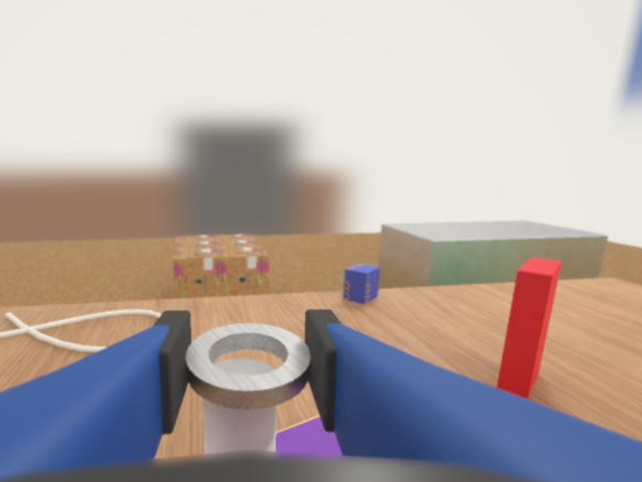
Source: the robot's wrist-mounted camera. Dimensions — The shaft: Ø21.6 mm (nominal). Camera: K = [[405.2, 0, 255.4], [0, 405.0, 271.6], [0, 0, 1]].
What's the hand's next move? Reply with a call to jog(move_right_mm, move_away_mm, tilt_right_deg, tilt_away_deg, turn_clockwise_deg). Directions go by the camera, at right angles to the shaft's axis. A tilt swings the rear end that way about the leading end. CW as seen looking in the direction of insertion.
jog(-2.5, 0.8, 0, 5, 0)
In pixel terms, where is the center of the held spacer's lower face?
(248, 370)
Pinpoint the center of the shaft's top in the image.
(239, 375)
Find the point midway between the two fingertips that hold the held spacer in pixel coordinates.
(248, 341)
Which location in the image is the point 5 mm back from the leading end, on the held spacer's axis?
(248, 354)
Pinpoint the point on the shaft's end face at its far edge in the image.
(239, 358)
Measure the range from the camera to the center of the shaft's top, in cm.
12.0 cm
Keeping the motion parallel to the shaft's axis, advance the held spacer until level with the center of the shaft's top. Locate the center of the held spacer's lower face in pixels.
(248, 376)
